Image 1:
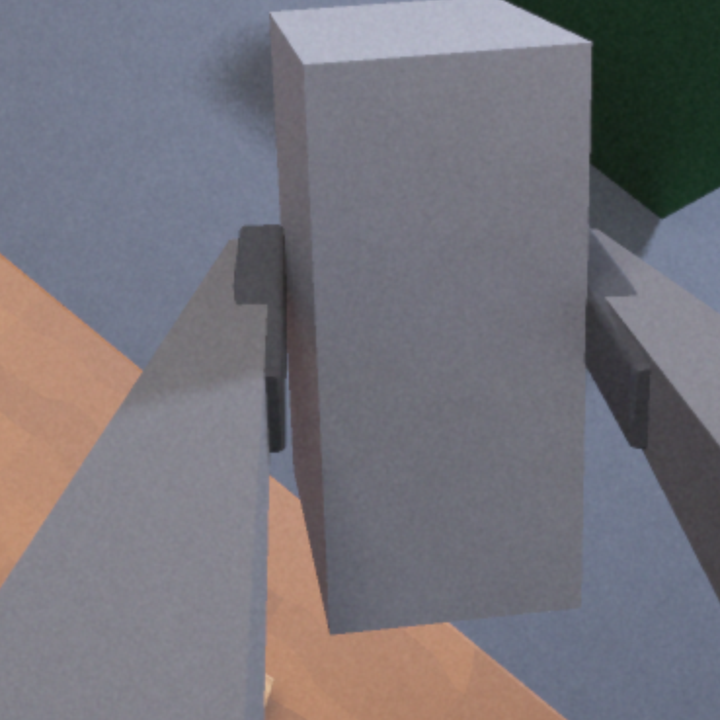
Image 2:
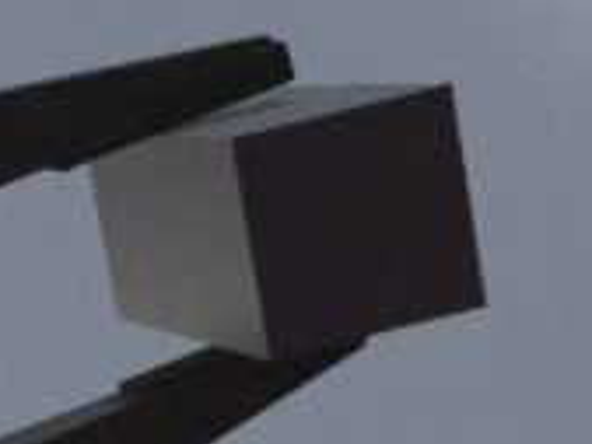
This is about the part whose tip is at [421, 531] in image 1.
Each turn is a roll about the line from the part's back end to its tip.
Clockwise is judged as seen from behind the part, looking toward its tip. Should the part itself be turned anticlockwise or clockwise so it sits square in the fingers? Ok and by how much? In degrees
clockwise, 8 deg
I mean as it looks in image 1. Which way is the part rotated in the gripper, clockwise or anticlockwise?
anticlockwise
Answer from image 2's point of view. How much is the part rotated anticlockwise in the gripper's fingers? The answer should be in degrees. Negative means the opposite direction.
-8
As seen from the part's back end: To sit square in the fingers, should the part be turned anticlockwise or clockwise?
clockwise
